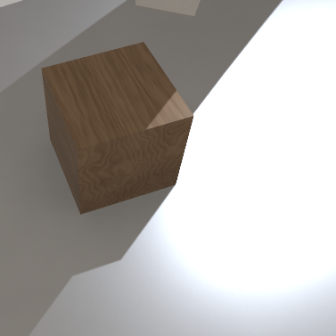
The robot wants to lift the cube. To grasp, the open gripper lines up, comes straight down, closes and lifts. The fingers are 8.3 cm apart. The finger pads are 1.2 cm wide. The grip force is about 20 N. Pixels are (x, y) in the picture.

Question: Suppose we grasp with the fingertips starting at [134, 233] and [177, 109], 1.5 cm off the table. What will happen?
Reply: It slips out as the fingers close.
